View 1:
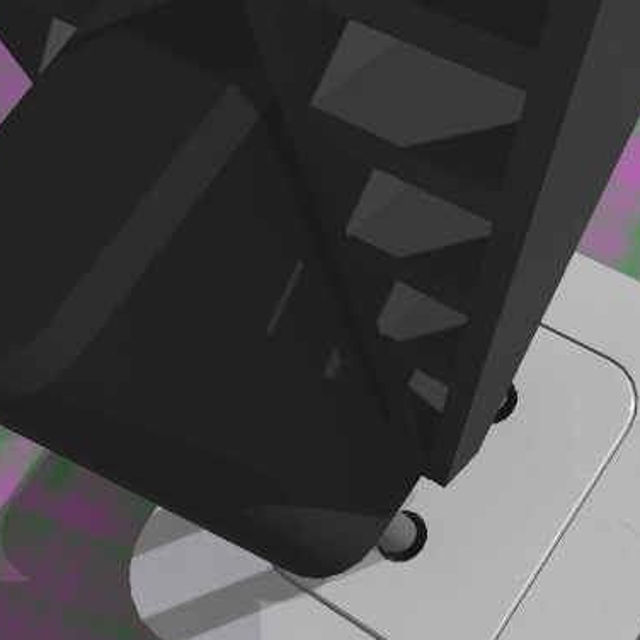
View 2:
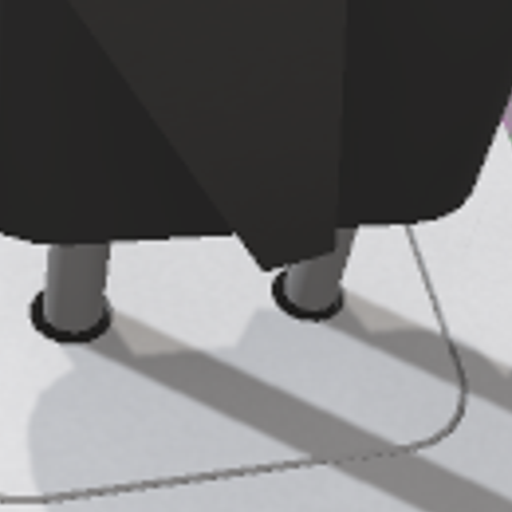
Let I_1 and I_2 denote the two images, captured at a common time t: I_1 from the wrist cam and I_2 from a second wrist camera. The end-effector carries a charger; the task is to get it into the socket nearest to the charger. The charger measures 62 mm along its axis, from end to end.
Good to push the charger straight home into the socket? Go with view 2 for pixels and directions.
Yes. It's lined up and straight, so guide it straight in.
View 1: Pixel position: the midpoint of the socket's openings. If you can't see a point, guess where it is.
[447, 467]
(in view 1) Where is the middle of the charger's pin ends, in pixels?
[445, 465]
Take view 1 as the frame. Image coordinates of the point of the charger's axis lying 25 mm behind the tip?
[354, 375]
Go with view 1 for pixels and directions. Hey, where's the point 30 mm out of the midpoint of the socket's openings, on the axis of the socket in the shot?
[334, 353]
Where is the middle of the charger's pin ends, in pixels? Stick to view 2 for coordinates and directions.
[195, 303]
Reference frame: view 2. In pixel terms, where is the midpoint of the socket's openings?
[194, 302]
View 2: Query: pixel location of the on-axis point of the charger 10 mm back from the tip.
[212, 223]
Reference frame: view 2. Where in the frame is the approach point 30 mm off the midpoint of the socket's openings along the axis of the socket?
[252, 27]
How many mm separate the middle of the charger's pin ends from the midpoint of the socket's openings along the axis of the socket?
0.2 mm
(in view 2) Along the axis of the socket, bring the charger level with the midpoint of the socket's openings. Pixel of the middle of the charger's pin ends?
[195, 304]
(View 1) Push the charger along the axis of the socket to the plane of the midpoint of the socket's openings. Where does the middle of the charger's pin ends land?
[445, 466]
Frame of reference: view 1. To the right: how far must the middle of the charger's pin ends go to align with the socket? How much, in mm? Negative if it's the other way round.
0.2
